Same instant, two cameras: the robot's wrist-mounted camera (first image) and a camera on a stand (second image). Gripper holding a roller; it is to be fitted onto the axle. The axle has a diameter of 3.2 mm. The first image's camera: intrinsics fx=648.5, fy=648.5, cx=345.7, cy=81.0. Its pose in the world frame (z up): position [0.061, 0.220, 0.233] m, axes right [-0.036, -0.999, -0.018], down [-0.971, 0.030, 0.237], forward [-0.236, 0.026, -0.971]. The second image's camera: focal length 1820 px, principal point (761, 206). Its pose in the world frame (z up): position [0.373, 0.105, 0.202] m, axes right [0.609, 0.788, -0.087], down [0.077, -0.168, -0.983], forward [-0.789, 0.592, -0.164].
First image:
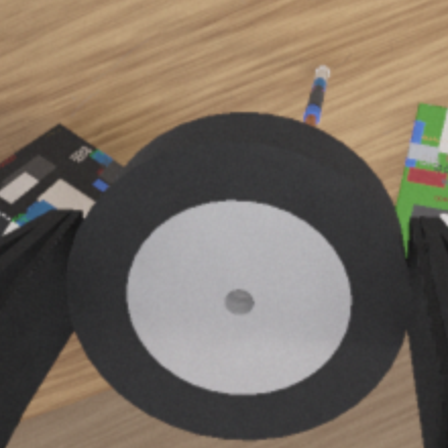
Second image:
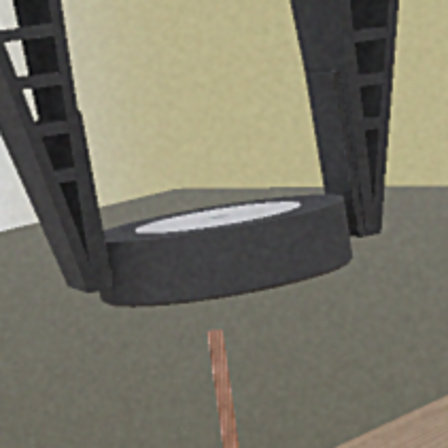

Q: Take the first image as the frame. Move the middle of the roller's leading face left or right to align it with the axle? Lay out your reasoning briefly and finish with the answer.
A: Leading end at (251, 253), axle at (286, 223)
Gap along the axis ≈ 9.7 mm
Pushed straight on, it lands at (260, 227)
Its miss has a component of 24.2 px left
Scale that way ≈ 5.5 px/mm
Offset = 24.2 / 5.5 = 4.4 mm
Final answer: Right
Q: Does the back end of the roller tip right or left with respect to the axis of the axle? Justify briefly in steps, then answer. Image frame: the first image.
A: Leading end at (251, 253)
10 mm back along its center line: (242, 289)
If it were straight, that would be at (241, 286)
The difference has a component of 2.1 px right
At about 6.56 px/mm, that's 2.1 / 6.56 = 0.3 mm
Its back end leans asin(0.3 / 10) = 2° that way, so its leading end points left
Final answer: Right
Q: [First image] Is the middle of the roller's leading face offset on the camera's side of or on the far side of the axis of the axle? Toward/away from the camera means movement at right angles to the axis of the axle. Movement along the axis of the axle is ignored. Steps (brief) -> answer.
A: The first image: leading end at (251, 253), axle at (286, 223)
The second image: leading end at (229, 279), axle at (214, 330)
Let g be the gap along the axis, d the offset away from the first image's camera, and s the offset to the right in the first image
s ≈ -4.4 mm
In the first image it looks 6.2 mm out along the axis: 0.45 g + 0.89 d + 0.04 s = 6.2
In the second image it looks 10.0 mm out along the axis: 0.98 g + 0.2 d - 0.01 s = 10.0
Solving: g = 9.7 mm, d = 2.3 mm
Final answer: Far side
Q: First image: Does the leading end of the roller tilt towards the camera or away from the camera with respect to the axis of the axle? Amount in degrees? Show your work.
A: If it were straight, the roller would be seen about 30° from end-on
It's seen about 32° from end-on
Its back end leans 32 - 30 = 2° away from the camera, so its leading end points towards the camera
Final answer: Towards, 2 degrees
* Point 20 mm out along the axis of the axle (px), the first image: (272, 282)
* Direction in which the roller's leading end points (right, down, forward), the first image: [0.00, -0.28, 0.96]
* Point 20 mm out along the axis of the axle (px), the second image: (201, 235)
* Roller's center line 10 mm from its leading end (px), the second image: (221, 232)
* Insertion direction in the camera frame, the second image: [0.09, 0.98, 0.16]
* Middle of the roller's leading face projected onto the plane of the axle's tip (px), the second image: (235, 325)
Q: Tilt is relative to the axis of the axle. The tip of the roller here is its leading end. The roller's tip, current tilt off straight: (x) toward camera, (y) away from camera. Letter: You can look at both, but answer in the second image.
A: x
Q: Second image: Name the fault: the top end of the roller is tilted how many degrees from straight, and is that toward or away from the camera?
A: 2 degrees away from the camera
